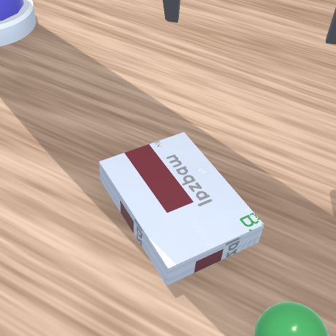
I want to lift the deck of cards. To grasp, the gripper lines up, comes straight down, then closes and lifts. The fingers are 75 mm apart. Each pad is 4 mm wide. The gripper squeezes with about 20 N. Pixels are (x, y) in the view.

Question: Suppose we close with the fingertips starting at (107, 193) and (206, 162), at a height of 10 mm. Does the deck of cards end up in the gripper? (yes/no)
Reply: yes
